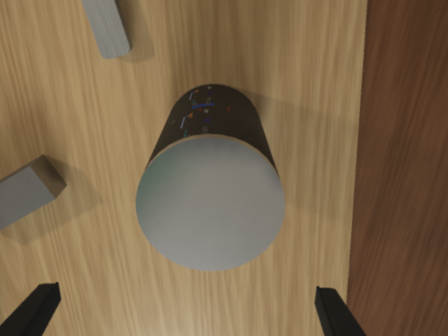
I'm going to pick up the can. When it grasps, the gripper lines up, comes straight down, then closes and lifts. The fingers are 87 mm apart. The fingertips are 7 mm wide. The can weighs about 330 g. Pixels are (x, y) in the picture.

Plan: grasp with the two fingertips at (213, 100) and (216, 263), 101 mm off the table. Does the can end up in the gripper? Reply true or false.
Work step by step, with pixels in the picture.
Way in: clear.
The fingers overlap it by 21 mm from their tips.
Width at the pads: 65 mm
Once gripped, the pads press on it head-on.
Weight: about 330 g
Center of mass: (212, 159), 2 mm horizontally from the middle of where it's gripped
The pads can hold that.
Answer: true
